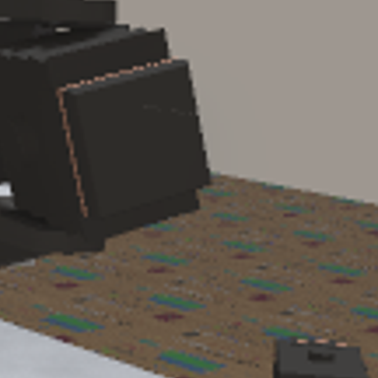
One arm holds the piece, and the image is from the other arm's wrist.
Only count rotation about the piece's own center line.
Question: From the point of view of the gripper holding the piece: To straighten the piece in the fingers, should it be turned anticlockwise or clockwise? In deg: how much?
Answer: 15° anticlockwise
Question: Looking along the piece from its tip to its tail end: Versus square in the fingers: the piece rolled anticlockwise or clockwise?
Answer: Anticlockwise
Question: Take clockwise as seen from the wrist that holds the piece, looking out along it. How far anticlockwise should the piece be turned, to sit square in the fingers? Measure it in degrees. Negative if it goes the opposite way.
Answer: +15
